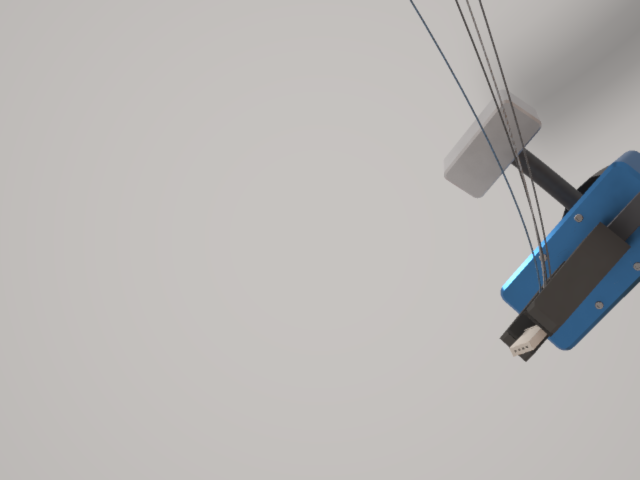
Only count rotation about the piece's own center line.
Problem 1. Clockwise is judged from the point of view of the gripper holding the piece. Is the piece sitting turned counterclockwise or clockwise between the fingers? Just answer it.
Counterclockwise

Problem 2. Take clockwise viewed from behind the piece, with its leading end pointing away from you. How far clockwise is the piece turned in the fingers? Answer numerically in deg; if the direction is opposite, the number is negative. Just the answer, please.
-23

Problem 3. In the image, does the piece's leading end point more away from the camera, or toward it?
Toward

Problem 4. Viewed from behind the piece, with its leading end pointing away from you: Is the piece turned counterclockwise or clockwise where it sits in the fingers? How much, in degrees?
Counterclockwise, 23°

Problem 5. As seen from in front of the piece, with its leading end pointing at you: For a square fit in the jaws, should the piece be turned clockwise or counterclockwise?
Counterclockwise
